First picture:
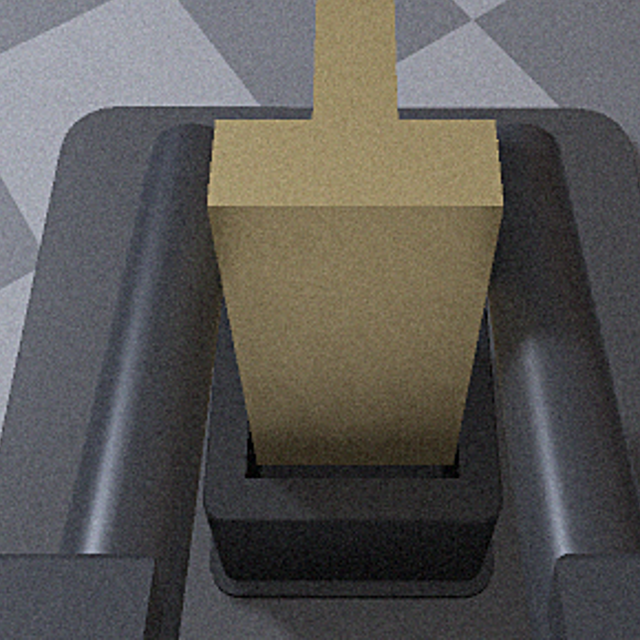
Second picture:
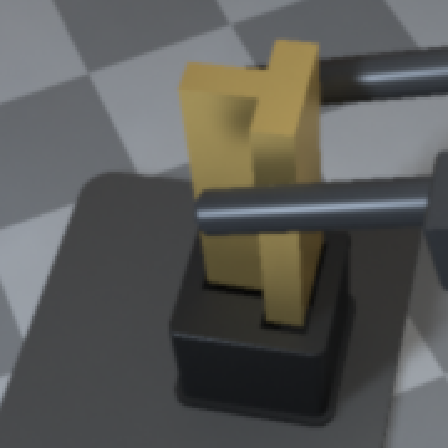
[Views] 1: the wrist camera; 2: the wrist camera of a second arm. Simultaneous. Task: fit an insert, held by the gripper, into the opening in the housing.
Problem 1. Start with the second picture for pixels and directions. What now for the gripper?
It's lined up and straight, so push it straight in.
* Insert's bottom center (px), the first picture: [355, 368]
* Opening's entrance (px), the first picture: [353, 371]
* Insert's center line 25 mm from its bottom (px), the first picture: [355, 295]
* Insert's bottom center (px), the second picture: [261, 275]
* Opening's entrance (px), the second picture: [261, 280]
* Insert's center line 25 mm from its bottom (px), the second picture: [256, 218]
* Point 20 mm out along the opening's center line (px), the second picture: [257, 235]
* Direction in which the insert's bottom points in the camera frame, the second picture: [0.08, 0.53, 0.84]
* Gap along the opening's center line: 2 mm
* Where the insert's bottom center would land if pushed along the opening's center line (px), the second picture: [261, 279]
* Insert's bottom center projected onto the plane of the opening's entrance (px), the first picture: [355, 372]
